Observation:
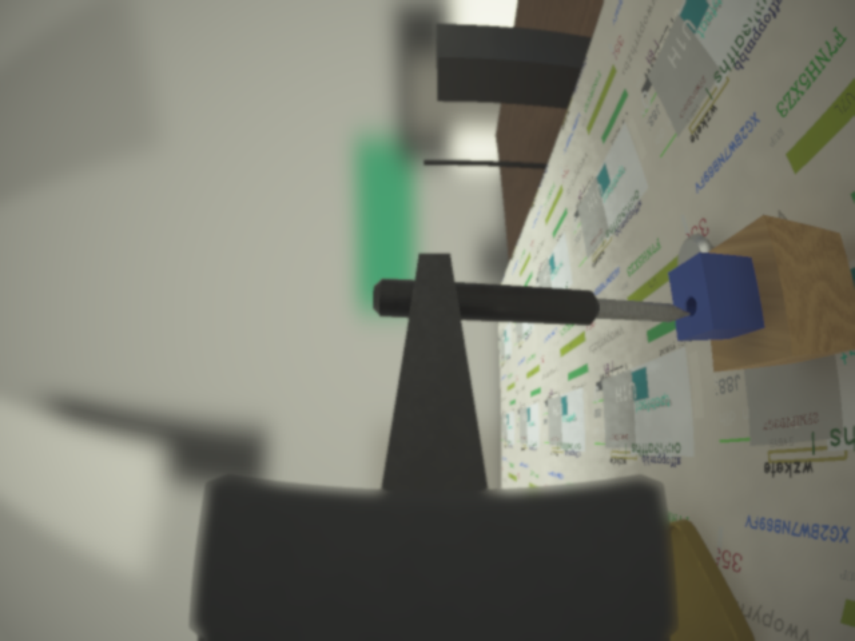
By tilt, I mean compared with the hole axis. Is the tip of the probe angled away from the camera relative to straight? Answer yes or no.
yes

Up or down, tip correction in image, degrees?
Up 3°

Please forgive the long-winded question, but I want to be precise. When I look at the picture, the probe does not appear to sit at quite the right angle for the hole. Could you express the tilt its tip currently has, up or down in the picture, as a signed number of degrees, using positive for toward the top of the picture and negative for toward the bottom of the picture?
-3°

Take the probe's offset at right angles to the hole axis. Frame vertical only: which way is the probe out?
Toward the bottom

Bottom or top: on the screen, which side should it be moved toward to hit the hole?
top

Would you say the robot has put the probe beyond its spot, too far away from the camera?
No

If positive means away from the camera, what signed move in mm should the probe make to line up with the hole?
+10.8 mm

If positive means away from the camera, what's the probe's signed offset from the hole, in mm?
-10.8 mm
